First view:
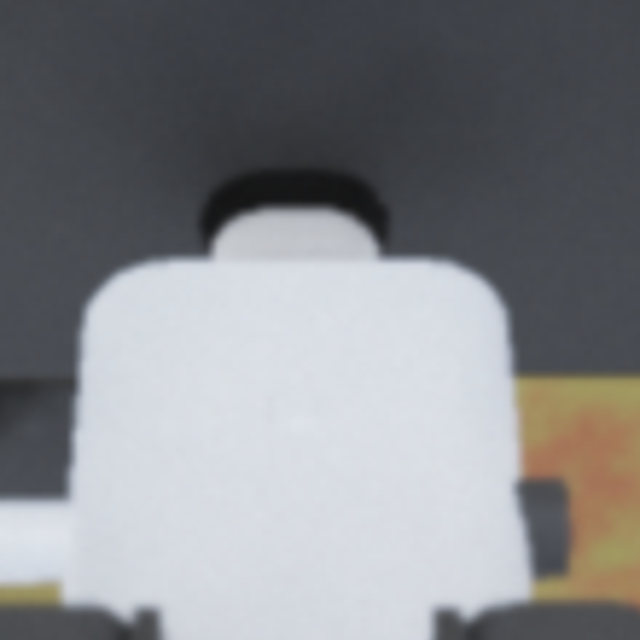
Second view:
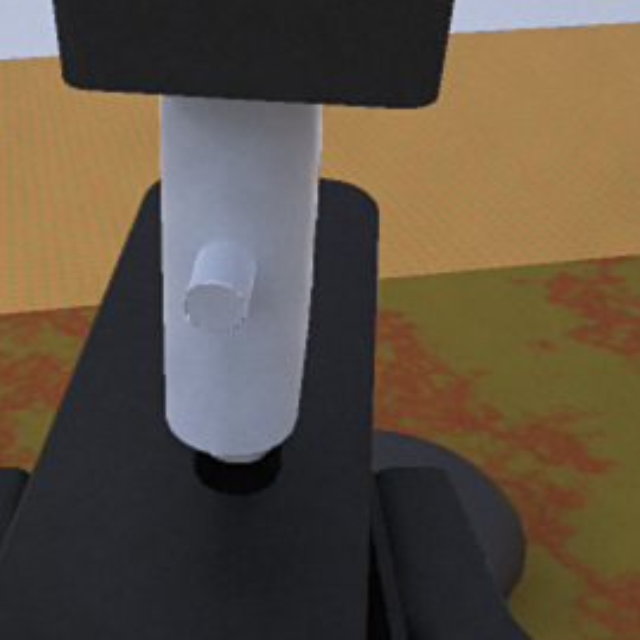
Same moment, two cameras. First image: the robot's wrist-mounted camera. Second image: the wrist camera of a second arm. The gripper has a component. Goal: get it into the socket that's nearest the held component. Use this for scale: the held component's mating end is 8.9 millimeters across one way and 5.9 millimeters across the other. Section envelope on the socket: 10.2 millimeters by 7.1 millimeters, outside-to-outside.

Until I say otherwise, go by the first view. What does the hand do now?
It's lined up and straight, so slide it straight in.
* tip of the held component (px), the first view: (294, 254)
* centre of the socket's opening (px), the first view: (294, 227)
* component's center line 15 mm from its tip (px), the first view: (295, 432)
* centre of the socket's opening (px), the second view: (239, 449)
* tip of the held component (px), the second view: (240, 426)
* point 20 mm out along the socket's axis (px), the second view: (244, 249)
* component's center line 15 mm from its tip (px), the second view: (244, 276)
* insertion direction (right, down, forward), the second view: [0.01, 0.78, 0.63]
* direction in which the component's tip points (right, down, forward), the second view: [0.01, 0.78, 0.63]
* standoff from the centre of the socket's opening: 2.6 mm
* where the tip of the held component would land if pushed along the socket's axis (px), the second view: (239, 449)
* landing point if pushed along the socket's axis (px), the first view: (294, 227)
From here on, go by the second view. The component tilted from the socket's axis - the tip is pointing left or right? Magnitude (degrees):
0°
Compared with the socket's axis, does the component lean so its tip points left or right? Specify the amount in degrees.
0°
